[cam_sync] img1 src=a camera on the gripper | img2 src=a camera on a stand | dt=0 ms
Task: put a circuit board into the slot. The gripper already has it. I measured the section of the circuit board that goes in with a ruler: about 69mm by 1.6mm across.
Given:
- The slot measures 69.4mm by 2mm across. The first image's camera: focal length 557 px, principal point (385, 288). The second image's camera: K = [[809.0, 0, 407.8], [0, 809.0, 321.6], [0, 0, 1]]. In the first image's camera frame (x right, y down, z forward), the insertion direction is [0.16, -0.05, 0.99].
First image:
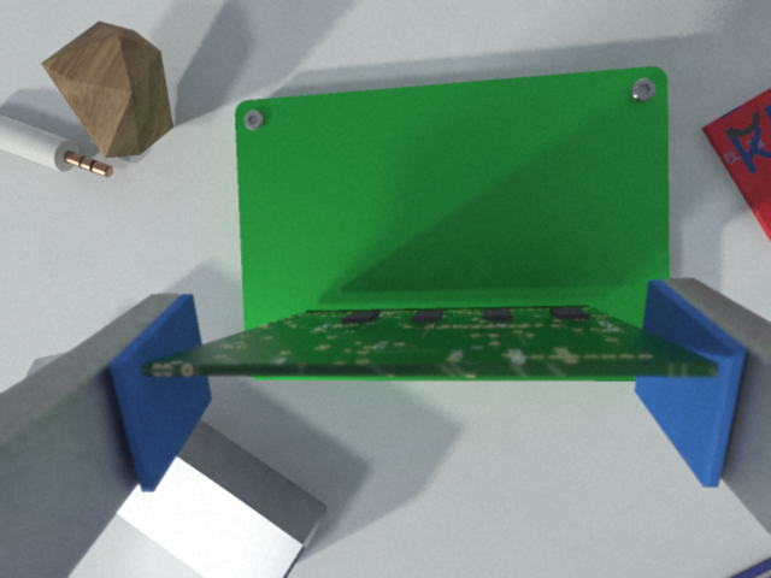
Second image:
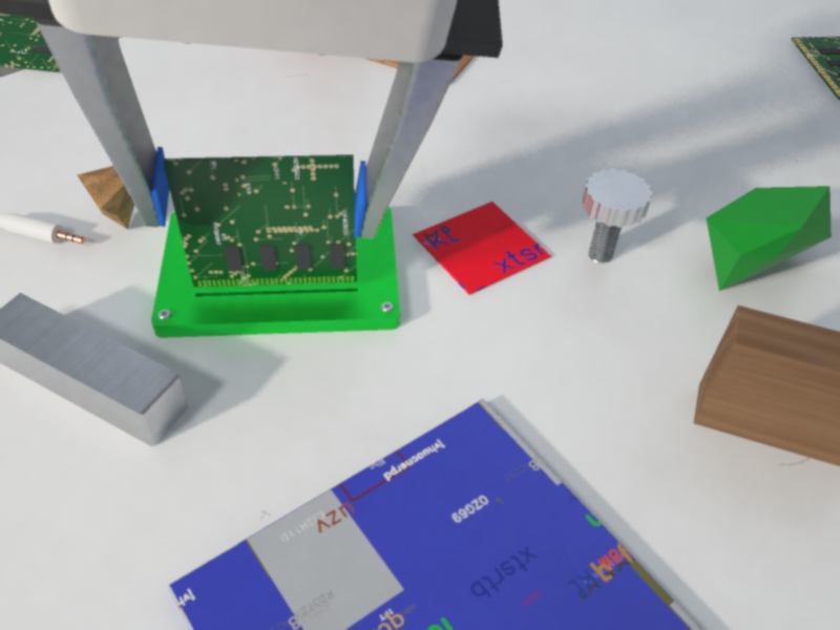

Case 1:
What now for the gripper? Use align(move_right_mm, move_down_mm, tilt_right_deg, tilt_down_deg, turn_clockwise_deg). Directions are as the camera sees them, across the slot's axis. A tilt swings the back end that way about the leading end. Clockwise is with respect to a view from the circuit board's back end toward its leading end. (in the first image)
align(0.0, 0.1, 0, 0, 0)
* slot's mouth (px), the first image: (441, 311)
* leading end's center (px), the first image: (440, 313)
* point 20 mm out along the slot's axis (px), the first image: (436, 320)
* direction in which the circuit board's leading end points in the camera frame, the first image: [0.16, -0.06, 0.99]
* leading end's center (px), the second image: (276, 283)
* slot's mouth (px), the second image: (277, 292)
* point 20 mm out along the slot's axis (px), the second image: (272, 258)
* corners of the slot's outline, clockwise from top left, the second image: (197, 293), (355, 288), (355, 291), (197, 296)
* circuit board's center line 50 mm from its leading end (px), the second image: (263, 192)
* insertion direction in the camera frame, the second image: [-0.03, 0.66, 0.75]
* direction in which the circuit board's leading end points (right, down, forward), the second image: [-0.03, 0.66, 0.75]
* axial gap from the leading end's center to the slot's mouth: 5.3 mm
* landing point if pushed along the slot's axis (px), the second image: (277, 292)
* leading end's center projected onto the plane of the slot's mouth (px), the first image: (441, 311)
